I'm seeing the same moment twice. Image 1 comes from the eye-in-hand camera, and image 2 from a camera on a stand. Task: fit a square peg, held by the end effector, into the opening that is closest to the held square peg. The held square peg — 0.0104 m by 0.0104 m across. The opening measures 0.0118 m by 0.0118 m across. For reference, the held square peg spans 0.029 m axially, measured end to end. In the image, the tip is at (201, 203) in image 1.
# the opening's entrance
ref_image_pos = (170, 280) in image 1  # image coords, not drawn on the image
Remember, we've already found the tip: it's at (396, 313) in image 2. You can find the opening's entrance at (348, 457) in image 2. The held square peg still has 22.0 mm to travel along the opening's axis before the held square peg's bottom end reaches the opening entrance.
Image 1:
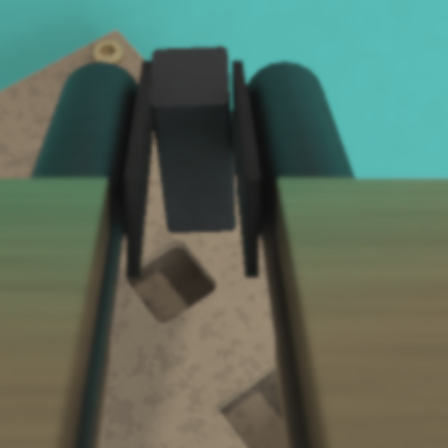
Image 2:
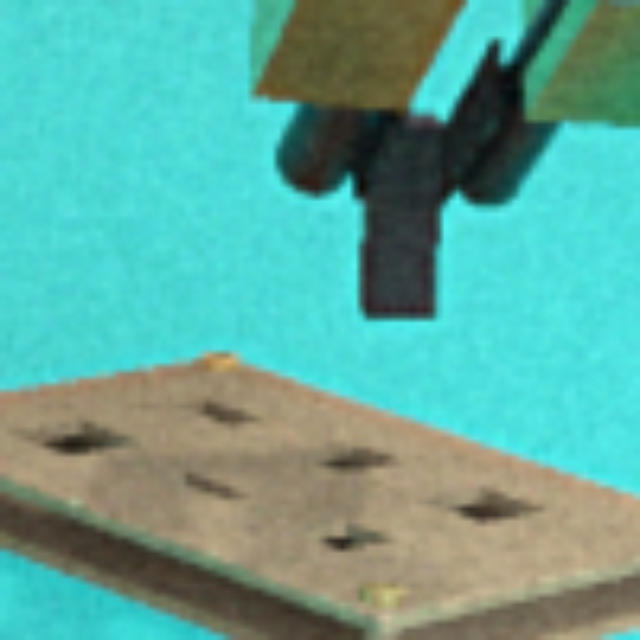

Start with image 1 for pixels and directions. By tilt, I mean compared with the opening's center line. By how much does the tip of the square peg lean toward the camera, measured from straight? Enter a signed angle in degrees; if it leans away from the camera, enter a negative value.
2.2°

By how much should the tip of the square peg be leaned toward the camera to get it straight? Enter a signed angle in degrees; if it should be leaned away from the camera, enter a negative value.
-2.2°

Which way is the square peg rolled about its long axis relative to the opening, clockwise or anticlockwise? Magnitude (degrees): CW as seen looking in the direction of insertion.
clockwise, 35.8°

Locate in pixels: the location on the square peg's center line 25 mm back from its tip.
(191, 95)

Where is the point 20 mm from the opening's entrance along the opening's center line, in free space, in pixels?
(165, 214)

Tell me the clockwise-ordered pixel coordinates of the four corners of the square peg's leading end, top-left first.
(167, 176), (234, 174), (236, 231), (166, 233)

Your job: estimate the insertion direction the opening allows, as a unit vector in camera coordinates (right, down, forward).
[0.03, 0.70, 0.72]

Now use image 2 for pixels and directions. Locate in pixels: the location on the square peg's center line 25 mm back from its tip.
(403, 145)

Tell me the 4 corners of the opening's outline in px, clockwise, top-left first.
(290, 453), (349, 442), (405, 461), (347, 473)

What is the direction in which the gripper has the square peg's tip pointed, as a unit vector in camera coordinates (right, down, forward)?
[-0.06, 0.98, 0.19]

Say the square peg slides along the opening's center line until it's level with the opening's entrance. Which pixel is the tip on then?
(385, 457)

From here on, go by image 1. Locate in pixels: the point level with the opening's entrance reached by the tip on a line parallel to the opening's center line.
(203, 276)

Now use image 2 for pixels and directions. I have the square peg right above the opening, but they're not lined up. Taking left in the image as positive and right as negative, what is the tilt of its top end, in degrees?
2.2°

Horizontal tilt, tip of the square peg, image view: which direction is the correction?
Left
